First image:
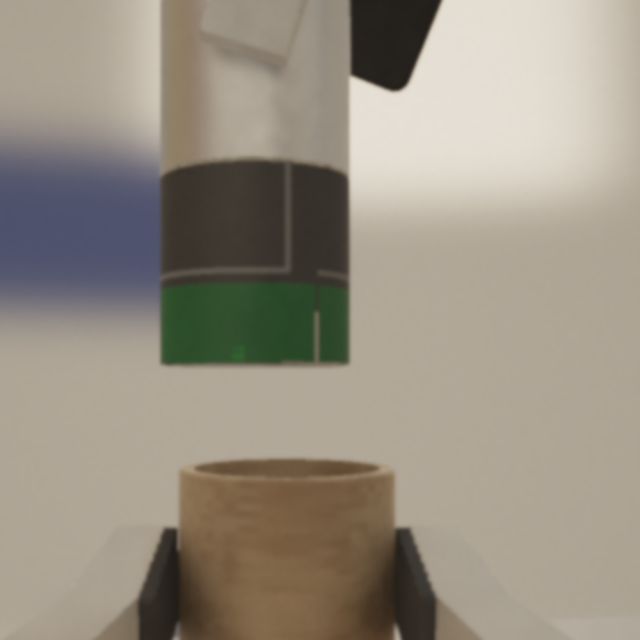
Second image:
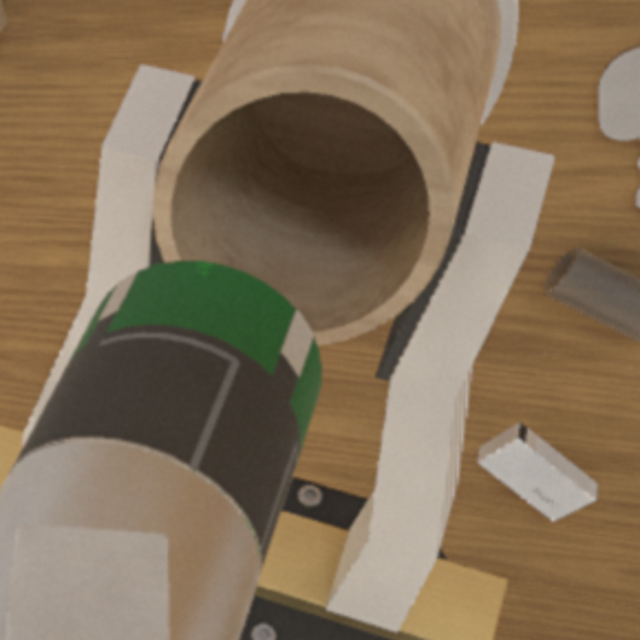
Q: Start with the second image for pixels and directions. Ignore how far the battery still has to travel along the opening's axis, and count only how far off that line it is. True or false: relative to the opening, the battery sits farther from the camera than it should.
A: True

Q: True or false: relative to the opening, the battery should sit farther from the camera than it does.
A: False

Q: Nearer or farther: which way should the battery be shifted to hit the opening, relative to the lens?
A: Nearer

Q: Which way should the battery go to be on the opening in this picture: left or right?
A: right
